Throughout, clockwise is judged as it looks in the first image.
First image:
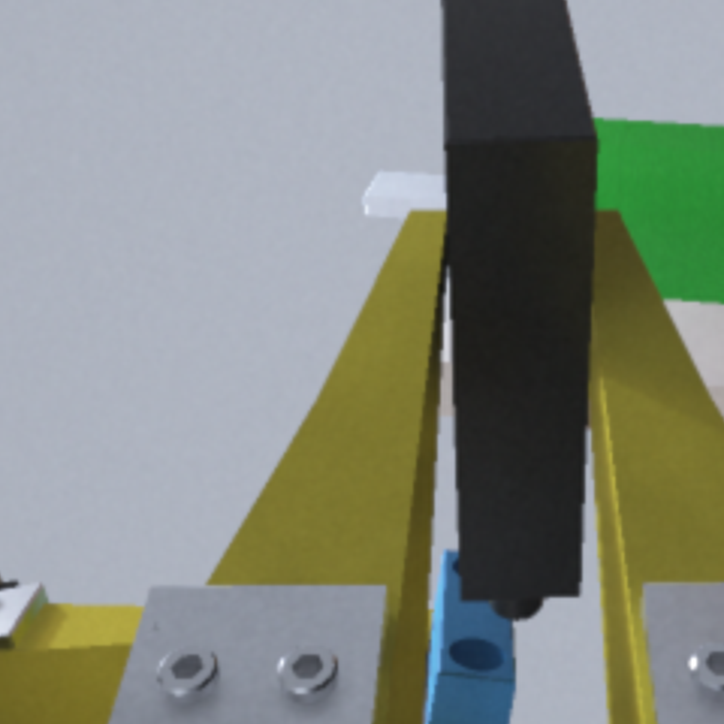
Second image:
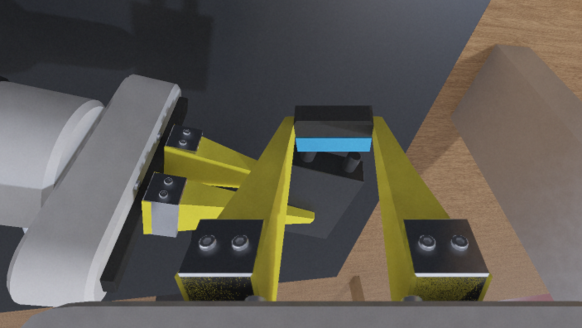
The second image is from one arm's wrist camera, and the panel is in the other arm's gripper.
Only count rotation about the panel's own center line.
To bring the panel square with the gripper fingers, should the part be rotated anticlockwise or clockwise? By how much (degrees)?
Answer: 3° clockwise
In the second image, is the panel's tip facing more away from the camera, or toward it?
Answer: toward
